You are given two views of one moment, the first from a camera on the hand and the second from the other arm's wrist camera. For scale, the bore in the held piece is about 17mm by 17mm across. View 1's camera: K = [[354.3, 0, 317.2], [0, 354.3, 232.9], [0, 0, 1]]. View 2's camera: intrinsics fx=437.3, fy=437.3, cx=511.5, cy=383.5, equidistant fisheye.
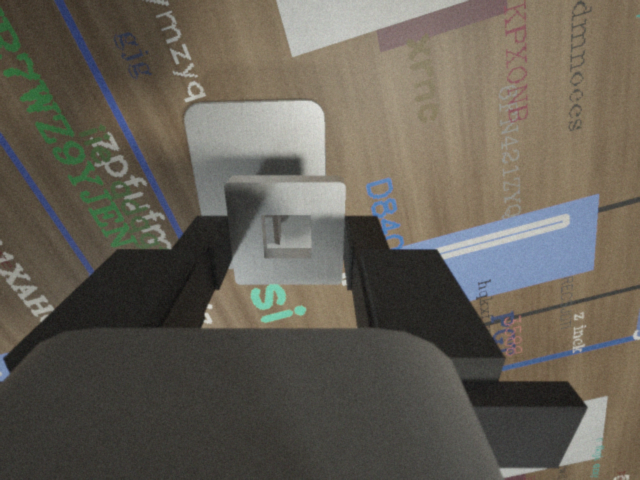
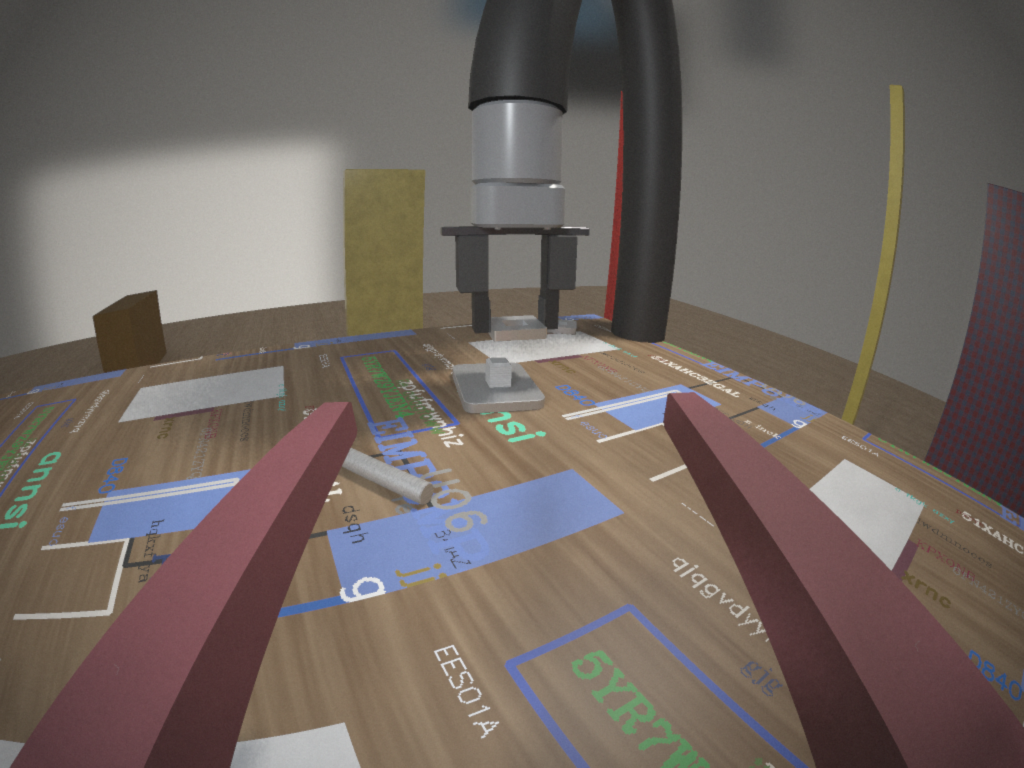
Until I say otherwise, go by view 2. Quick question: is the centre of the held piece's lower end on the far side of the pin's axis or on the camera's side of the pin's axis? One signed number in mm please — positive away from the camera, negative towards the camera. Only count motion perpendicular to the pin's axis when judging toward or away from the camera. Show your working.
View 2: leading end at (514, 332), pin at (498, 360)
View 1: leading end at (288, 227), pin at (259, 231)
Let g be the gap along the axis, d the offset away from view 2's camera, and s the offset to the right in view 2
s ≈ 10.9 mm
In view 2 it looks 21.5 mm out along the axis: 0.94 g + 0.33 d - 0.01 s = 21.5
In view 1 it looks -3.8 mm out along the axis: 0.44 g - 0.89 d - 0.05 s = -3.8
Solving: g = 18.5 mm, d = 12.8 mm
Answer: +12.8
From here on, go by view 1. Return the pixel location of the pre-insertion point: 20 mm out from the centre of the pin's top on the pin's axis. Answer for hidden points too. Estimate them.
(253, 254)
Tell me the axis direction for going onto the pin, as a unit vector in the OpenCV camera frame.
[-0.04, -0.44, 0.90]
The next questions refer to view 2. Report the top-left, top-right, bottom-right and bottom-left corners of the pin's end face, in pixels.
(489, 357), (504, 357), (508, 362), (492, 363)
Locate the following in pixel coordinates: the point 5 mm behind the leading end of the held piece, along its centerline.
(514, 326)
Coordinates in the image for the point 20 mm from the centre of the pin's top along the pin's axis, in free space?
(499, 334)
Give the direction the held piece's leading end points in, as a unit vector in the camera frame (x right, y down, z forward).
[-0.01, 0.92, 0.39]
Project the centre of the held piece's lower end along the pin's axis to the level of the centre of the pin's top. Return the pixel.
(513, 355)
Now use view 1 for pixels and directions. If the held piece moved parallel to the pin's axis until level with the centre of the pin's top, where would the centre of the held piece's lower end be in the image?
(289, 208)
